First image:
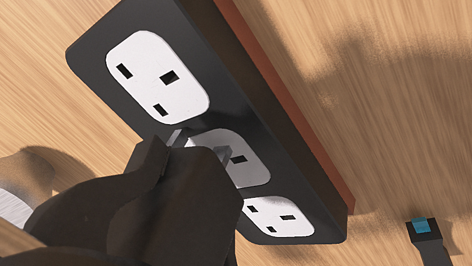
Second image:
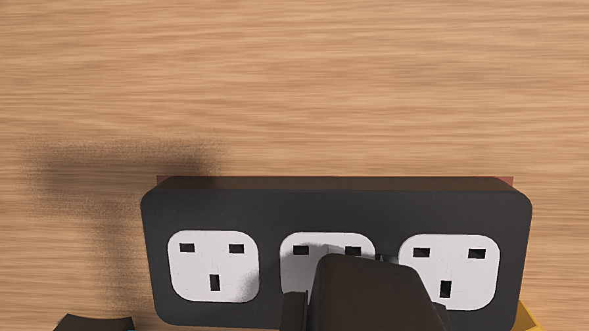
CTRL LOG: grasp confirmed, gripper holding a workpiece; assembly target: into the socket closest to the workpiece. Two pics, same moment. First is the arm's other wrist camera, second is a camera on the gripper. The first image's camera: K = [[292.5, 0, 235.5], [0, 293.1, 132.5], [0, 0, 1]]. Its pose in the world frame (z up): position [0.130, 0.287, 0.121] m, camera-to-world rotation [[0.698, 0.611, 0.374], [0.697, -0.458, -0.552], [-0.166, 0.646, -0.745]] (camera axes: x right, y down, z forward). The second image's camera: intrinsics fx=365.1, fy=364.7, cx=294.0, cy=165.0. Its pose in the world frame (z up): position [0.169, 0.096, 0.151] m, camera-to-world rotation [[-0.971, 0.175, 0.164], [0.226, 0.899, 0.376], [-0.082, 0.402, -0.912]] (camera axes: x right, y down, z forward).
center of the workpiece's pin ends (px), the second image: (356, 274)
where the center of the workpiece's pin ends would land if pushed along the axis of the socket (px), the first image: (211, 145)
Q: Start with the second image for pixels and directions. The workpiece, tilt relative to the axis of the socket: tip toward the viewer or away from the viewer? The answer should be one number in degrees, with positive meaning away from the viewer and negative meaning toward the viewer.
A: 0
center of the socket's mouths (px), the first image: (226, 162)
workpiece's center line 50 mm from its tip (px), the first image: (158, 251)
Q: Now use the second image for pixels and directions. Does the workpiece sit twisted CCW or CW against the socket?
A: It sits twisted 11° CW.
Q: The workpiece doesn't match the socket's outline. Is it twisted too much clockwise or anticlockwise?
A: clockwise
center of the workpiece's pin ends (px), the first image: (210, 149)
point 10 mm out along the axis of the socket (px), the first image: (219, 178)
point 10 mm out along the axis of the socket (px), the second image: (326, 283)
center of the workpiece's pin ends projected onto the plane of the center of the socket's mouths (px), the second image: (355, 271)
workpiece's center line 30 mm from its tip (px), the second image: (365, 323)
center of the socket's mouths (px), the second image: (326, 270)
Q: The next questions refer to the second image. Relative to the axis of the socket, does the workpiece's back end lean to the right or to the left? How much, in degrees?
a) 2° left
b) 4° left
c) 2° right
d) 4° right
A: c
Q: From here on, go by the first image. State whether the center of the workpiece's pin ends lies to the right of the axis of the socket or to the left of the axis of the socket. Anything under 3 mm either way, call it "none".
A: left
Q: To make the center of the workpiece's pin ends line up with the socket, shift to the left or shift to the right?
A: right
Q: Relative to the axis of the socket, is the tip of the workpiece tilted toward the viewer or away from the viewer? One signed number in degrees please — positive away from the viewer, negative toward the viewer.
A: 1
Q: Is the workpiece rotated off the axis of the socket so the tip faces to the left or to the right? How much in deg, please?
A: right, 1°
